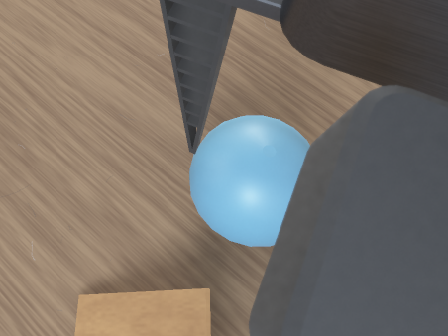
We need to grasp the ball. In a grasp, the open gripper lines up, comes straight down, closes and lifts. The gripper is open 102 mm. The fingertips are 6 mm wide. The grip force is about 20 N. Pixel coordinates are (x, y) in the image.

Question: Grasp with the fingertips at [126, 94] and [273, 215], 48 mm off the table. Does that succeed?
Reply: No.
